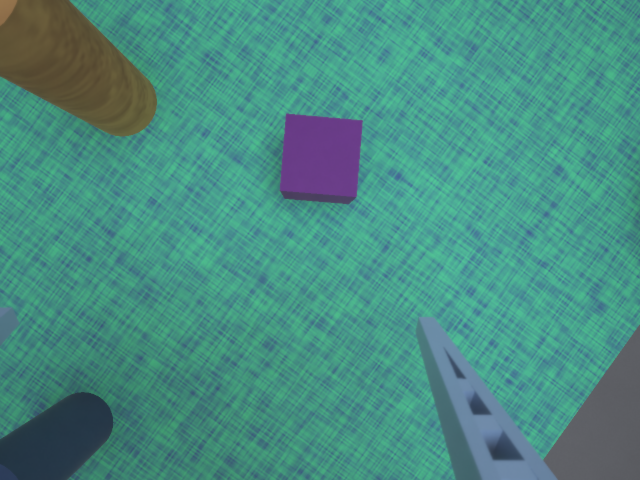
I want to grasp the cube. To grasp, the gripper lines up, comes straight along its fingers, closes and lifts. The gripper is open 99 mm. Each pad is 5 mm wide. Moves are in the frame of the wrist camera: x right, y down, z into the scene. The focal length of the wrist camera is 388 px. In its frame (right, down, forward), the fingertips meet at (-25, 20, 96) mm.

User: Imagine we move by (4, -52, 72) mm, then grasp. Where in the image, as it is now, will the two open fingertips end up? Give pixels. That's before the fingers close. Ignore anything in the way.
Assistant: (155, 161) and (383, 169)

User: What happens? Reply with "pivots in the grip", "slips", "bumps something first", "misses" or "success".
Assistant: success

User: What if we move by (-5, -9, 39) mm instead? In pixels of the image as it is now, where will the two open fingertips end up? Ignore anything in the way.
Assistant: (89, 268) and (375, 275)

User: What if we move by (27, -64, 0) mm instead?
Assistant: (125, 55) and (523, 70)
